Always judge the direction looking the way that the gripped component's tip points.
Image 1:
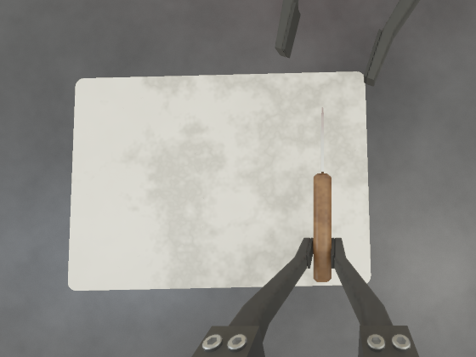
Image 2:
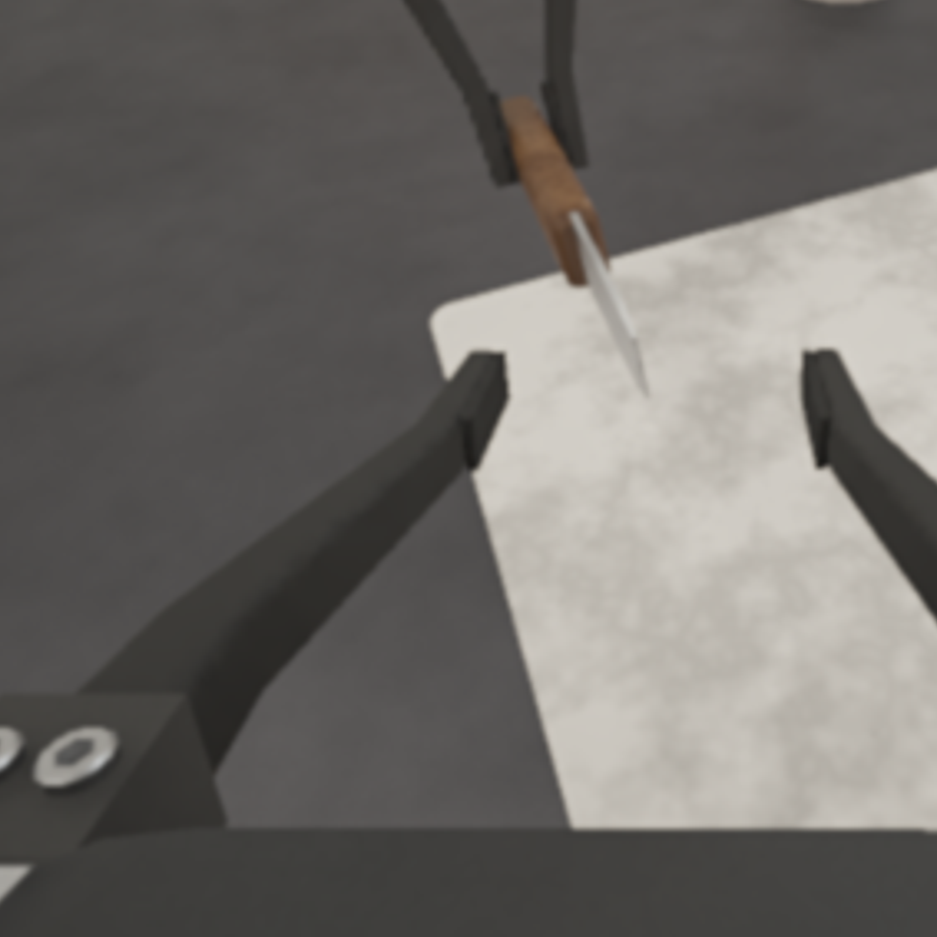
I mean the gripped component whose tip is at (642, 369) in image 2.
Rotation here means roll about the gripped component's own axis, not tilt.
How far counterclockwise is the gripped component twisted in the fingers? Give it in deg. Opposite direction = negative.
-5
